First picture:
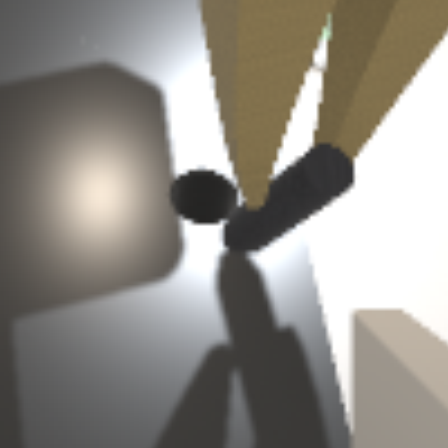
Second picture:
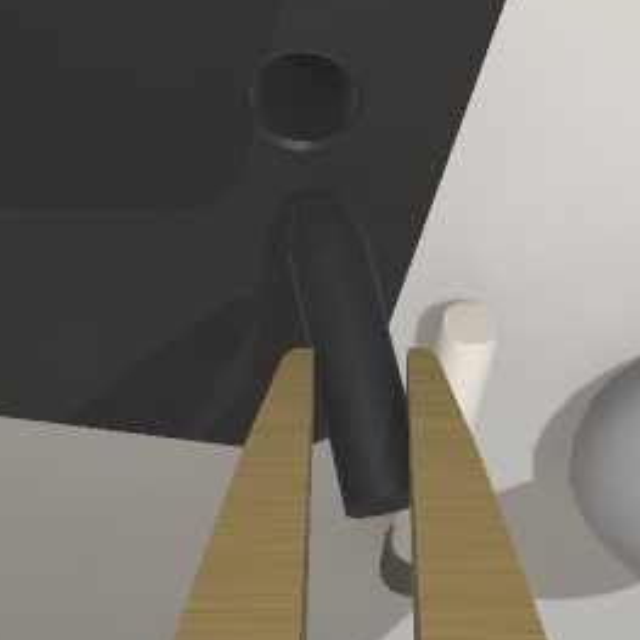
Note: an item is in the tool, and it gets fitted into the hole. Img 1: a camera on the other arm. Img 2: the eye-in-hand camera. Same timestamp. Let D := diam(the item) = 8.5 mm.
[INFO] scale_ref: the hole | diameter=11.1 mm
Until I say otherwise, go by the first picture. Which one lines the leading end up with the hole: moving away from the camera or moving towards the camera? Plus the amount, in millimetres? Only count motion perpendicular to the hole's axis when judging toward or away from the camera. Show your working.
The first picture: leading end at (235, 238), hole at (203, 196)
The second picture: leading end at (317, 206), hole at (303, 102)
Let g be the gap along the axis, d the offset away from the first picture's camera, and s the offset to the right in the first picture
s ≈ 6.6 mm
In the first picture it looks -6.3 mm out along the axis: 0.59 g + 0.8 d - 0.02 s = -6.3
In the second picture it looks 10.8 mm out along the axis: 0.6 g - 0.73 d + 0.32 s = 10.8
Solving: g = 2.7 mm, d = -9.7 mm
Answer: 9.7 mm away

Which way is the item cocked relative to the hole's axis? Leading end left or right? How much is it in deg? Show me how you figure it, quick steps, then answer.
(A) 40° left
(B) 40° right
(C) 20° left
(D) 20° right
Leading end at (235, 238)
30 mm back along its center line: (318, 177)
If it were straight, that would be at (256, 128)
The difference has a component of 69.2 px right
At about 6.62 px/mm, that's 69.2 / 6.62 = 10.5 mm
Its rear end leans asin(10.5 / 30) = 20° that way, so its leading end points left
Answer: C

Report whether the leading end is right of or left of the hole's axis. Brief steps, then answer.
Leading end at (235, 238), hole at (203, 196)
Gap along the axis ≈ 2.7 mm
Pushed straight in, it lands at (234, 247)
Its miss has a component of 38.2 px right
Scale that way ≈ 5.76 px/mm
Offset = 38.2 / 5.76 = 6.6 mm
Answer: right

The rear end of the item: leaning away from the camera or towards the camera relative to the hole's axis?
towards
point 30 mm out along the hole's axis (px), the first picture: (220, 86)
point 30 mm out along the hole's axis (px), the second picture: (291, 321)
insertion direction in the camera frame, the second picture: [0.00, -0.75, 0.66]
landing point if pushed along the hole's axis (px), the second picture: (318, 189)
